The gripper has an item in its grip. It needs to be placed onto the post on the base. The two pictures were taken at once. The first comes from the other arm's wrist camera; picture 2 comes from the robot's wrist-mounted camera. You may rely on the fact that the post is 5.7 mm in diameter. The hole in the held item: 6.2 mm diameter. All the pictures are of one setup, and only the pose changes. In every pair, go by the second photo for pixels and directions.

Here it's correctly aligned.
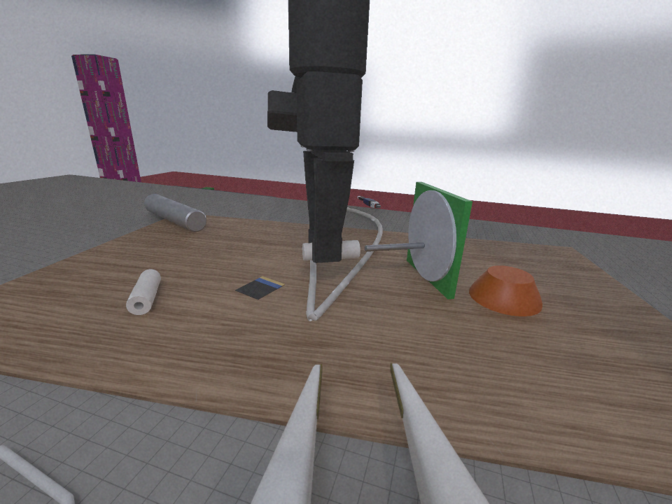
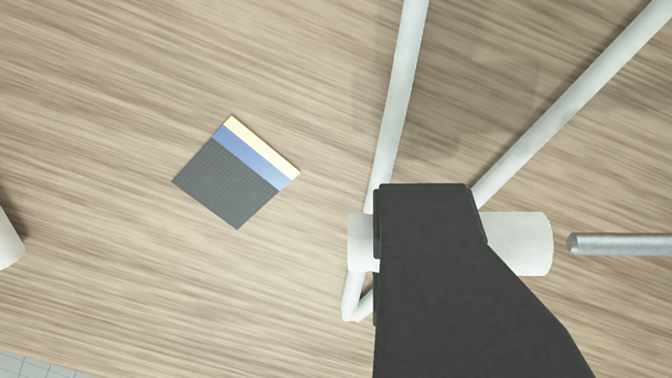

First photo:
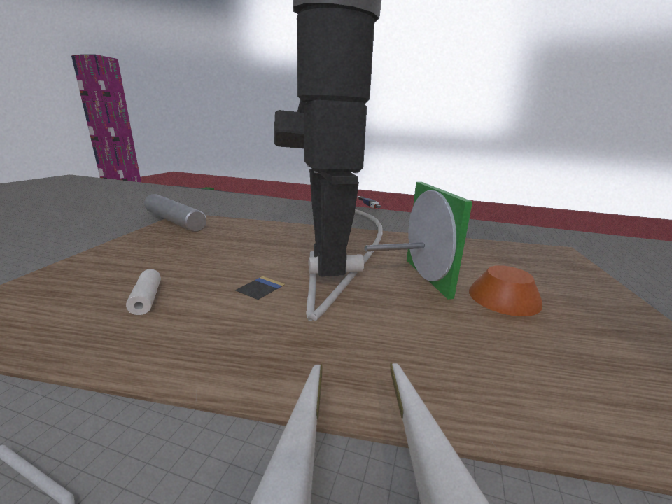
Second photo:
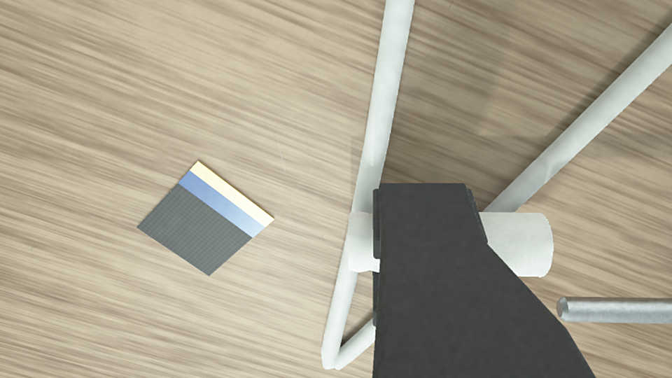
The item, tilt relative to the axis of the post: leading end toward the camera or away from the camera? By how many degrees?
Away, 1°
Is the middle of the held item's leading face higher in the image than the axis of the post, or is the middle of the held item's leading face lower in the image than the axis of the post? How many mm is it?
Higher, 15.4 mm
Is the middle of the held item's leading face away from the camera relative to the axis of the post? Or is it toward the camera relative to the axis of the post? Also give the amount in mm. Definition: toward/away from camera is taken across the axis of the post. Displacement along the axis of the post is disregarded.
Away, 8.5 mm
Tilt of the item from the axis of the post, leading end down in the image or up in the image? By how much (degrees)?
0°
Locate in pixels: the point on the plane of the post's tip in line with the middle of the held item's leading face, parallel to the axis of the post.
[542, 244]

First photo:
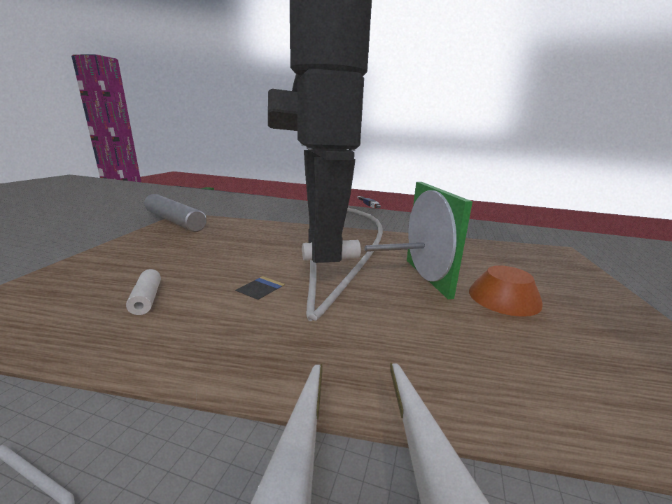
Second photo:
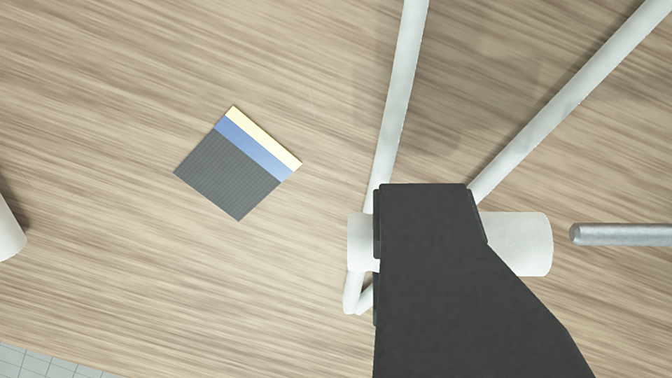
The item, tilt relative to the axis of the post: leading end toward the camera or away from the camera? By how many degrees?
0°
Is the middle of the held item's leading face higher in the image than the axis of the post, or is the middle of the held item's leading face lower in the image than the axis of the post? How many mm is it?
Lower, 2.6 mm
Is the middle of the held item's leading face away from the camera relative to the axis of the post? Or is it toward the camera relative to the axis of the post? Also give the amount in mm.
Away, 0.7 mm
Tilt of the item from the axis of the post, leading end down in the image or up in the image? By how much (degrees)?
0°
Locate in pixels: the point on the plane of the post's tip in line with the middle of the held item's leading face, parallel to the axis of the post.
[571, 244]
